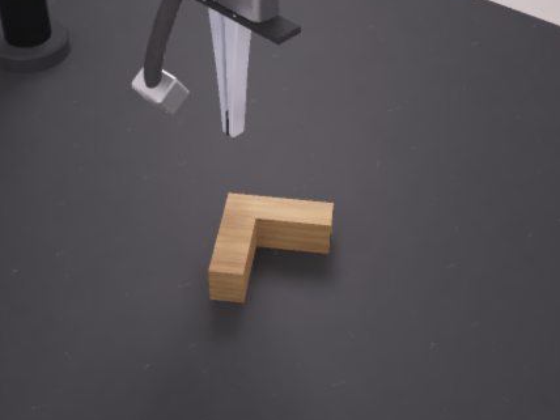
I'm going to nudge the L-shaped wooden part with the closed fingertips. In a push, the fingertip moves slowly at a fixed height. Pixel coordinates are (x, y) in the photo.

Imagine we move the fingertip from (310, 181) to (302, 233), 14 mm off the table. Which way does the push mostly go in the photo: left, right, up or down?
down

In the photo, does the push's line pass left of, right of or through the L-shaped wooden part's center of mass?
Right of it

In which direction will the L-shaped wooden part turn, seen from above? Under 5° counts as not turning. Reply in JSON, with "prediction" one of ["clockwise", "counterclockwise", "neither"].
{"prediction": "clockwise"}
